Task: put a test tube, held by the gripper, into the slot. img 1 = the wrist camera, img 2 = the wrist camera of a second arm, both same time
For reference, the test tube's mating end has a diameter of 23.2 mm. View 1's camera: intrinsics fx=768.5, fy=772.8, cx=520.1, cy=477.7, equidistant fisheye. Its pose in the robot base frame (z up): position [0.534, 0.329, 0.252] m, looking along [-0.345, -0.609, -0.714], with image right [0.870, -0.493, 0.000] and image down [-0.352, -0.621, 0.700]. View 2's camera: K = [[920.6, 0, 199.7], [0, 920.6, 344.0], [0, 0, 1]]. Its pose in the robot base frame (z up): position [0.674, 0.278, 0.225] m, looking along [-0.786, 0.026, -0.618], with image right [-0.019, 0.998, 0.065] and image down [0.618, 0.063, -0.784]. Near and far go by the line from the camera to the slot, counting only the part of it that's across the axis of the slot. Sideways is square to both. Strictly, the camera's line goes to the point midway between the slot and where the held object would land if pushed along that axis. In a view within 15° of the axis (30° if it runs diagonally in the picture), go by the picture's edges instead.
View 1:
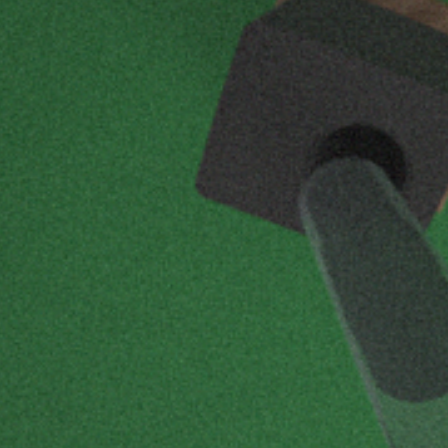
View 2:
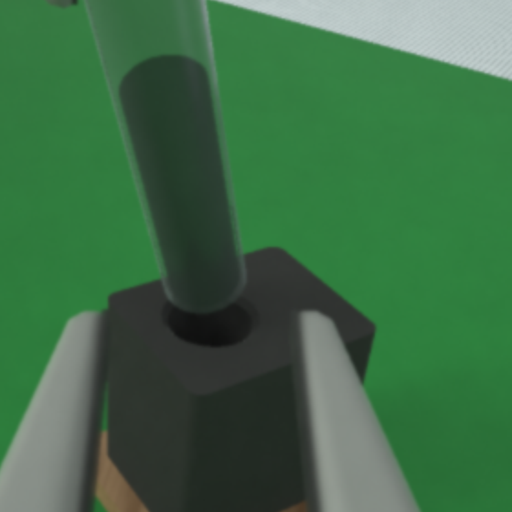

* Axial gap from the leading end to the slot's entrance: 10 mm

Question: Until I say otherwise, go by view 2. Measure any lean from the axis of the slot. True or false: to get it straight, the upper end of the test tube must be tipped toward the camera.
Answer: False

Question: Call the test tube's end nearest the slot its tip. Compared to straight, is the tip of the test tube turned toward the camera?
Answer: No
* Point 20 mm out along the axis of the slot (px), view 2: (216, 256)
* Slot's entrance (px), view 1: (358, 172)
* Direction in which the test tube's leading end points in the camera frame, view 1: [-0.37, -0.65, 0.66]
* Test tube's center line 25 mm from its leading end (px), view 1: (367, 242)
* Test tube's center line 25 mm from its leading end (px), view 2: (192, 223)

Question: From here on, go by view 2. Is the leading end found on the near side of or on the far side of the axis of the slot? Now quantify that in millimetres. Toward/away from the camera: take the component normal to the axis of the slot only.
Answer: Far side, 3 mm

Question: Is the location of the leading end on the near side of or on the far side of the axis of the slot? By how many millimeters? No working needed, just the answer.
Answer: Far side, 3 mm
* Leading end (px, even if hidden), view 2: (205, 281)
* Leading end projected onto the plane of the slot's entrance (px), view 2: (203, 308)

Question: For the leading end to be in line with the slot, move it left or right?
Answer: Right

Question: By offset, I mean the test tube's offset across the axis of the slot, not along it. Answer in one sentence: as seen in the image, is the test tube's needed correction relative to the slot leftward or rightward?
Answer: Its needed correction is rightward.
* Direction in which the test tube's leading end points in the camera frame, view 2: [0.13, 0.54, 0.83]
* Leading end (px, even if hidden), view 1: (345, 200)
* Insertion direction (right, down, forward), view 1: [0.00, -0.70, 0.71]

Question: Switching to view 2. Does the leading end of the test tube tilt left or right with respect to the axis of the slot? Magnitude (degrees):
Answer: Right, 10 degrees

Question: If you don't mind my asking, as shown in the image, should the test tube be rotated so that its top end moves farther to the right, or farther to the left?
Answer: Its top end should move 10° farther to the right.
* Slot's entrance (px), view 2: (210, 316)
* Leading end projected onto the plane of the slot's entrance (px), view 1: (352, 185)
